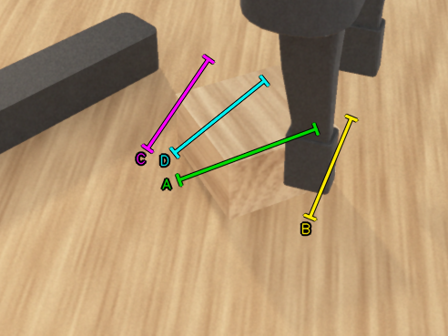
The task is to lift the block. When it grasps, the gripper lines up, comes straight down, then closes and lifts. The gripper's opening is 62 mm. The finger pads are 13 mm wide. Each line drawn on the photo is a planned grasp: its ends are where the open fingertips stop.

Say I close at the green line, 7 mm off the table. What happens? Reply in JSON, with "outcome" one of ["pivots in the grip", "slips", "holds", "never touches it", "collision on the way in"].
{"outcome": "holds"}
